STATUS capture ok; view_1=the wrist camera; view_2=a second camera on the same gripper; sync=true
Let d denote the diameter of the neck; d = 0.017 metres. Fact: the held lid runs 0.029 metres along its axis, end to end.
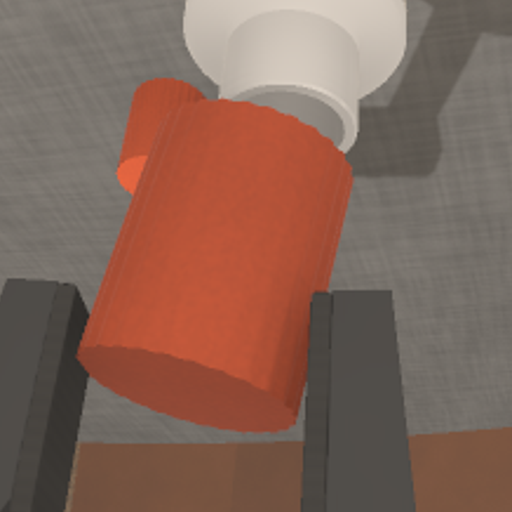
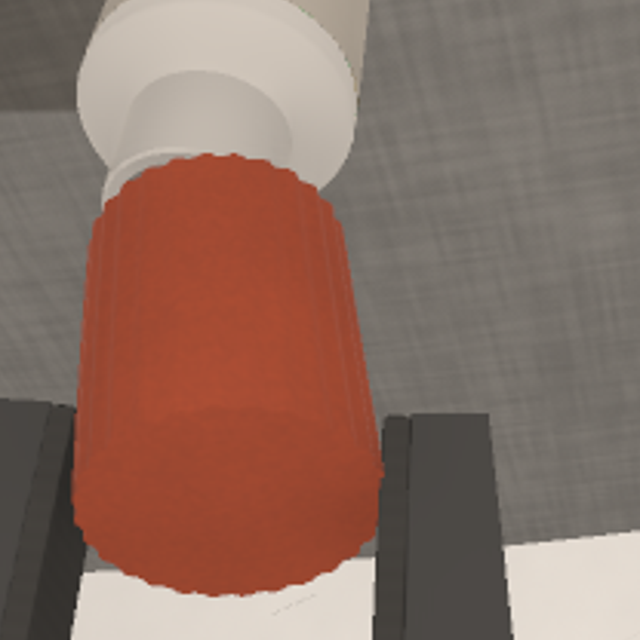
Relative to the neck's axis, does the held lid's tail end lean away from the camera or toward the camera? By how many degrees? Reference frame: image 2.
toward, 7 deg
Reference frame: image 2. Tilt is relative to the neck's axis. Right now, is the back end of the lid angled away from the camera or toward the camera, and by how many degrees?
Toward the camera, 7 degrees
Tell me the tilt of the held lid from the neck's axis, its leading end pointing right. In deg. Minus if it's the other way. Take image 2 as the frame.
-9
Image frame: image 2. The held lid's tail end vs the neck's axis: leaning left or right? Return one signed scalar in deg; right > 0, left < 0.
9
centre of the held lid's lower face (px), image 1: [254, 160]
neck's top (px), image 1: [286, 129]
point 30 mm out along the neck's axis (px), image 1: [268, 363]
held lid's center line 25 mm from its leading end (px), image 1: [194, 360]
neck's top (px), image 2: [189, 218]
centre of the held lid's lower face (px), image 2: [217, 257]
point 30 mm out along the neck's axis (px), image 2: [130, 487]
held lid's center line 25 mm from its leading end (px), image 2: [228, 471]
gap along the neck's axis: 4.7 mm
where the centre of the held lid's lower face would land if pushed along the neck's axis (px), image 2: [224, 220]
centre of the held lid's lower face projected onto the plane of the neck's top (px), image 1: [257, 128]
